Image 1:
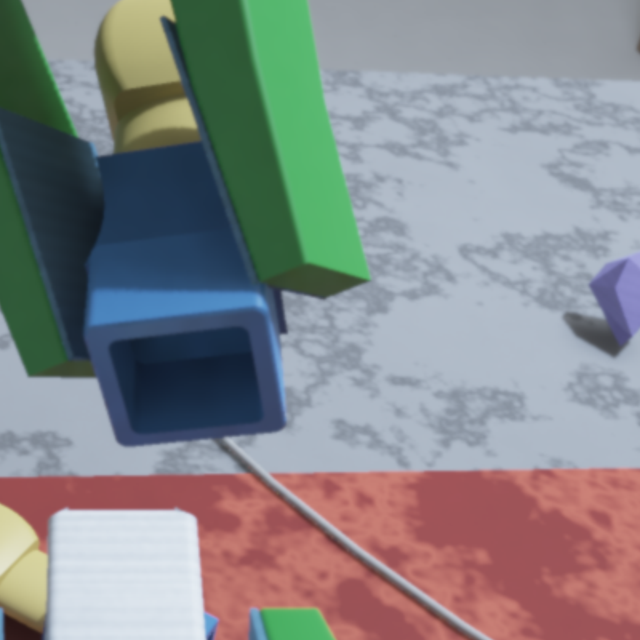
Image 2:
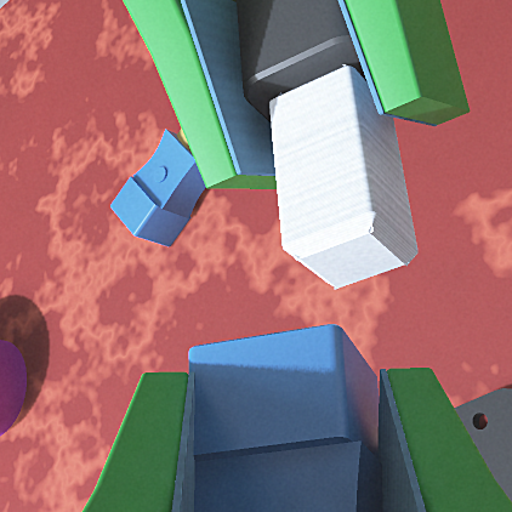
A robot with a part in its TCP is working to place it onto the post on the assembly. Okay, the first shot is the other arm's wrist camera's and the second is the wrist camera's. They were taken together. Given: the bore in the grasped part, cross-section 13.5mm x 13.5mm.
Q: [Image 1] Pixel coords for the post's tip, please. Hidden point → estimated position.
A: (120, 543)
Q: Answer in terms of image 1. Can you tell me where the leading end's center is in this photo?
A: (187, 382)
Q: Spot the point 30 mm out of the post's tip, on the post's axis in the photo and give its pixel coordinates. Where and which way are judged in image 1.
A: (114, 324)
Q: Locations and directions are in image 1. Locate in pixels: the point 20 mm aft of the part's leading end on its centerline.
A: (188, 251)
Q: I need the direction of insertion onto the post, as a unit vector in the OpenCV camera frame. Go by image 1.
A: [0.00, 0.70, -0.72]
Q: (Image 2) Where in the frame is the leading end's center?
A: (286, 362)
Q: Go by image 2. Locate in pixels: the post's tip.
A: (353, 261)
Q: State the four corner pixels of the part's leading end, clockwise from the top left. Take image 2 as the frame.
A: (185, 345), (339, 321), (379, 377), (241, 397)
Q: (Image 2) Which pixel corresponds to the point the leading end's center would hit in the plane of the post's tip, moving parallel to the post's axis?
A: (277, 256)
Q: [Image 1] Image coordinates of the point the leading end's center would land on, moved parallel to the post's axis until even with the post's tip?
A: (196, 494)
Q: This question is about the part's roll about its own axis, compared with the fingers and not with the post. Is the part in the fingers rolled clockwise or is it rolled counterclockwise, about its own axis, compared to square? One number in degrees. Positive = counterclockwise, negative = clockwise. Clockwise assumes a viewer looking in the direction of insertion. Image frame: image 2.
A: 20
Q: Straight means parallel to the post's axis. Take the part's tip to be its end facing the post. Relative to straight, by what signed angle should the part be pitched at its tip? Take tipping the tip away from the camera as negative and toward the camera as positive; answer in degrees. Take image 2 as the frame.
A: -2°
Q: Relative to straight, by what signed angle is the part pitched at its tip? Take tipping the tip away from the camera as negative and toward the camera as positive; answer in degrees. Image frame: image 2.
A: +2°
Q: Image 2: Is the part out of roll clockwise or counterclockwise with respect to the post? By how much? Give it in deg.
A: 13° clockwise
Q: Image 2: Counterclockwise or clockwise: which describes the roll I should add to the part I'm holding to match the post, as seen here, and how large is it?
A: Counterclockwise, 13°.
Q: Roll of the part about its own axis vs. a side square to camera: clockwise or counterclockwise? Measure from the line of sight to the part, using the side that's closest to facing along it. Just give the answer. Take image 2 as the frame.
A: counterclockwise
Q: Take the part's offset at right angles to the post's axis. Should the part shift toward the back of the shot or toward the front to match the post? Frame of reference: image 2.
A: Toward the back
